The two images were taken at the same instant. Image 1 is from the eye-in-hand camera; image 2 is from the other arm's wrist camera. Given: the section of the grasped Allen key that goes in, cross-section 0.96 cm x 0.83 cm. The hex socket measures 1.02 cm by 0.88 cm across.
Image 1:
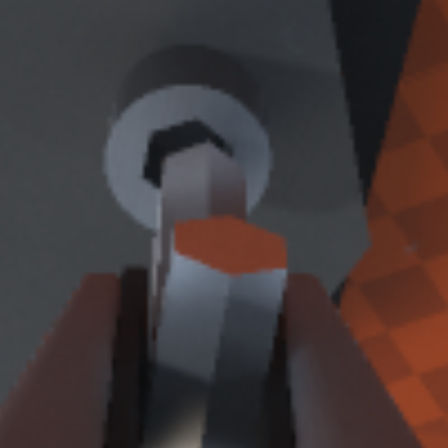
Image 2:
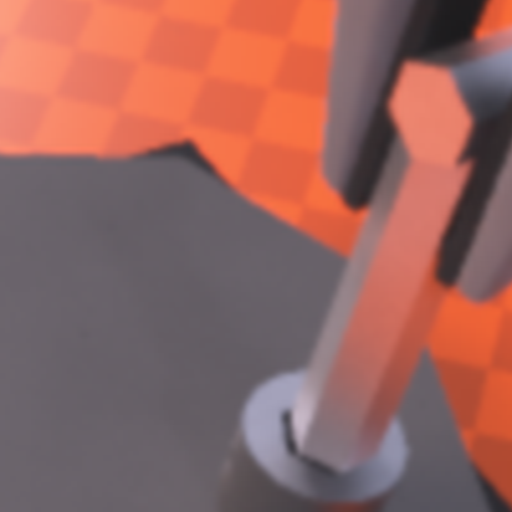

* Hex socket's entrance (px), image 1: [187, 162]
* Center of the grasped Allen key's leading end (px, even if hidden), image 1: [201, 180]
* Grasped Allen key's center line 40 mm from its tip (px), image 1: [198, 391]
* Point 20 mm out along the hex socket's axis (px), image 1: [185, 250]
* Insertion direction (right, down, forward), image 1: [0.01, -0.34, 0.94]
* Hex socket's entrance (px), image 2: [325, 435]
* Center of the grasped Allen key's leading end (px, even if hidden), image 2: [332, 438]
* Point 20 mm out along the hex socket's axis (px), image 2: [379, 301]
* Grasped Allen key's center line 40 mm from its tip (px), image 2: [452, 143]
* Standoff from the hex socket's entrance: 1.8 mm
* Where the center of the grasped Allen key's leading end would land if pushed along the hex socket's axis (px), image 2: [327, 449]
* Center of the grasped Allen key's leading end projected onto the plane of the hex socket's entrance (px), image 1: [201, 173]
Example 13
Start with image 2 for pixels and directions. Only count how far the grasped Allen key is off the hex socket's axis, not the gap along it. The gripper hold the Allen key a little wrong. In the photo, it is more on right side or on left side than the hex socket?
Right side
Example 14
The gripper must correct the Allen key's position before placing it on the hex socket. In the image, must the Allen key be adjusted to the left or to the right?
To the left
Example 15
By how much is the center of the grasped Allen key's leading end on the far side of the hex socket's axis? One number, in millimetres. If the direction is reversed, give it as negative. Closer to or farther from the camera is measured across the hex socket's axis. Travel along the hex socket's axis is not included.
-1.8
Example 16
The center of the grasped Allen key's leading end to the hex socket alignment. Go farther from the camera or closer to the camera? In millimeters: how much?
Farther, 1.8 mm
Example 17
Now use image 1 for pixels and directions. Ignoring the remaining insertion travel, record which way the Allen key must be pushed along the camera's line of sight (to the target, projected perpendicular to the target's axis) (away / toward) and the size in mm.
Toward, 1.3 mm
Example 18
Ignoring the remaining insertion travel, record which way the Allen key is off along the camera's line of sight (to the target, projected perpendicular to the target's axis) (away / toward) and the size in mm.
Away, 1.3 mm
